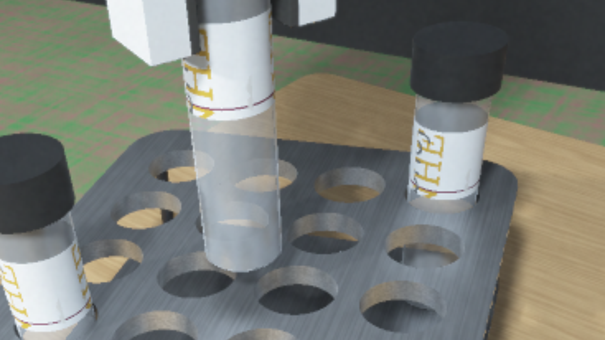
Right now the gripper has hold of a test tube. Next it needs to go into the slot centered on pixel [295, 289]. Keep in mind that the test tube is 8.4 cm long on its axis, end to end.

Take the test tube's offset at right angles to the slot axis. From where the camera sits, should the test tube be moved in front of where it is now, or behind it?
in front

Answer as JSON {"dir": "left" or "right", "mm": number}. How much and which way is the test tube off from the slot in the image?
{"dir": "left", "mm": 13.8}
